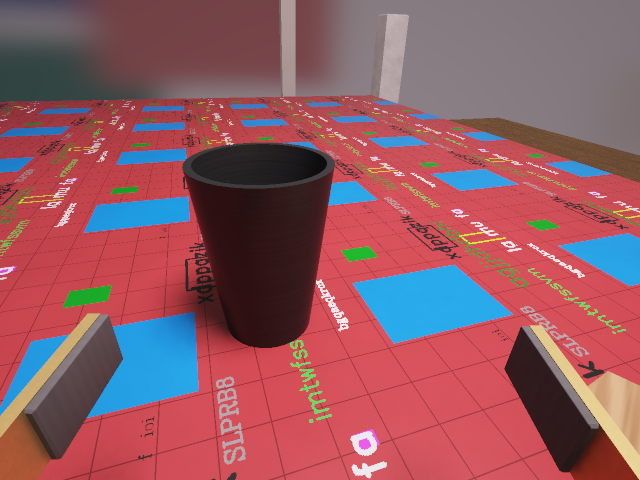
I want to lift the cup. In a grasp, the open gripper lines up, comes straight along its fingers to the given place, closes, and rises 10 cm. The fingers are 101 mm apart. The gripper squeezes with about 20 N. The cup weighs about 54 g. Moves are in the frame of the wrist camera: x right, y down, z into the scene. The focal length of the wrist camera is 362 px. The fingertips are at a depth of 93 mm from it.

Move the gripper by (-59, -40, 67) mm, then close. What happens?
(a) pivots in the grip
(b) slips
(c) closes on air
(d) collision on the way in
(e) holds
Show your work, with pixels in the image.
Open fingertips: (67, 205) and (297, 212)
Their height above the table: 72 mm
Way in: a finger hits the cup at (296, 209).
Answer: d

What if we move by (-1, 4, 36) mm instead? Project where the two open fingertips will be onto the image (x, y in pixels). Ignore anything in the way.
(170, 321) and (455, 329)

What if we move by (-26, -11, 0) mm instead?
(15, 292) and (410, 303)

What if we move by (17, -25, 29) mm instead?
(217, 239) and (517, 248)
